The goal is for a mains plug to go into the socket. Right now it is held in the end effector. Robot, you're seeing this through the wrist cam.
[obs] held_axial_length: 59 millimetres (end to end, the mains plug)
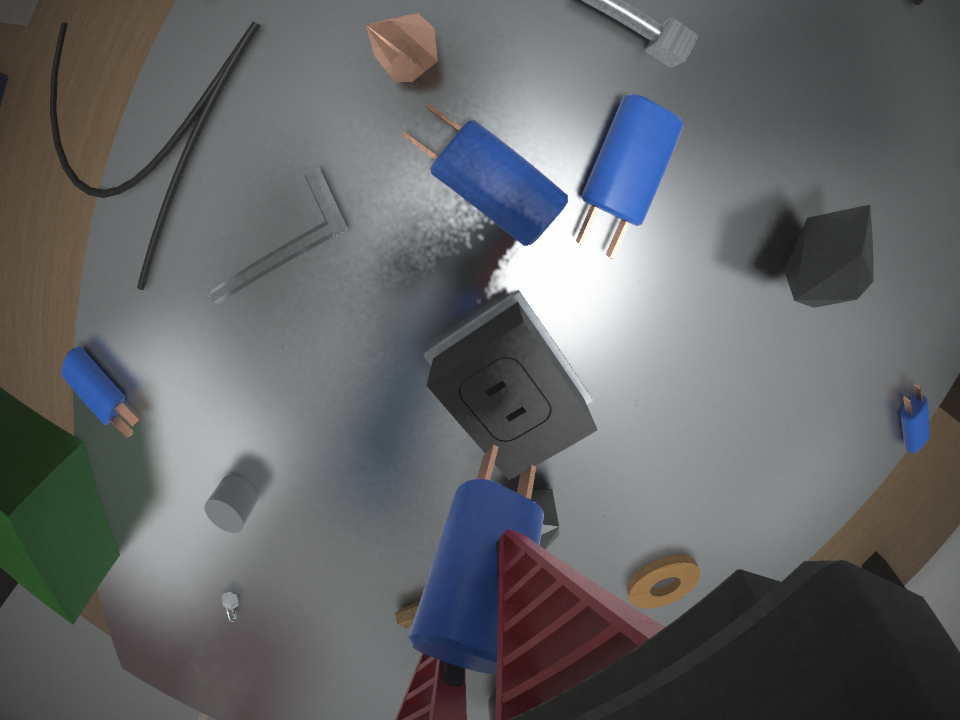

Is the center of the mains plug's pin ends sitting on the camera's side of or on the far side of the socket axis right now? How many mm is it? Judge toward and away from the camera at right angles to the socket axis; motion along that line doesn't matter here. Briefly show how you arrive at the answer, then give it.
Tip at (509, 460), socket at (506, 401)
Gap along the axis ≈ 33.5 mm
Pushed straight in, it lands at (504, 402)
Its miss has a component of 0.8 px away from the camera
Scale that way ≈ 2.45 px/mm
Offset = 0.8 / 2.45 = 0.3 mm
Answer: Far side, 0.3 mm
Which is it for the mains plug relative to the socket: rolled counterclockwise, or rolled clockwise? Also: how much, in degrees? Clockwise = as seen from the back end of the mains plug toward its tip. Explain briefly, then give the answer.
Across its tip, its midline runs from (488, 449) to (530, 471)
Matched to the socket, that would run from (495, 445) to (522, 475)
So it's rolled about 25° counterclockwise
Answer: Counterclockwise, 25°
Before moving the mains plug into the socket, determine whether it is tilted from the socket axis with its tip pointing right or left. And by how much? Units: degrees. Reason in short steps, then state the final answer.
Tip at (509, 460)
50 mm back along its center line: (471, 624)
If it were straight, that would be at (523, 609)
The difference has a component of 55.6 px left
At about 4.83 px/mm, that's 55.6 / 4.83 = 11.5 mm
Its back end leans asin(11.5 / 50) = 13° that way, so its tip points right
Answer: Right, 13°
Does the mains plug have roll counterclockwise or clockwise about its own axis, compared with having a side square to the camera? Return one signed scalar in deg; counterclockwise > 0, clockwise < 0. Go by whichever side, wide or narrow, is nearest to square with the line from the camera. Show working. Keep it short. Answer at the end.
Across its tip, its midline runs from (488, 449) to (530, 471)
Square to the camera, that would run from (485, 455) to (534, 465)
So it's rolled about 23° clockwise
Answer: -23
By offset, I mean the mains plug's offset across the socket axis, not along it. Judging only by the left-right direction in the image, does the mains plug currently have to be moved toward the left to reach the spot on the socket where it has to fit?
No
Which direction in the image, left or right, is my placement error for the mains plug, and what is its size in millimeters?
Left, 0.7 mm
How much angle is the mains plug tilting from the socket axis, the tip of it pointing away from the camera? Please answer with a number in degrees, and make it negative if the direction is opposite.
-10
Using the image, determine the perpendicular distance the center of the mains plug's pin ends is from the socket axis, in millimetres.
0.8 mm
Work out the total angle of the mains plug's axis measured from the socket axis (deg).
17°
